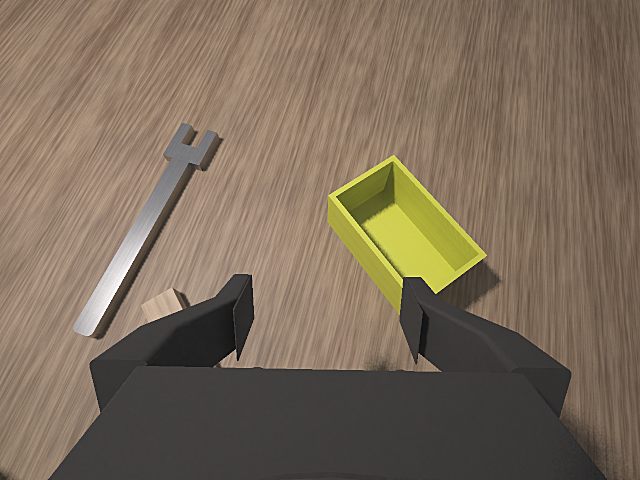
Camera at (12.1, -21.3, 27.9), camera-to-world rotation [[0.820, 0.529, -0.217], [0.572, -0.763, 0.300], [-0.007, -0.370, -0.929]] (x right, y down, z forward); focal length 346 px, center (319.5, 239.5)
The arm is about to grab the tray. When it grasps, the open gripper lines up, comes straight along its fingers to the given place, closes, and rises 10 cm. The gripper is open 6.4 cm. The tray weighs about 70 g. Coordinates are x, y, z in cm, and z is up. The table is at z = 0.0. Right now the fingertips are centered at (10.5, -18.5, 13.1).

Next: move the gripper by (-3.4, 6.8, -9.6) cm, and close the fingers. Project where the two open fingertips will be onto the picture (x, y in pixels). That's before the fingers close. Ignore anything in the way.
(298, 227) and (381, 228)

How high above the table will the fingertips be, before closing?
3.5 cm

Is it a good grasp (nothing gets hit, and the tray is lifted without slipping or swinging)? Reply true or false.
true
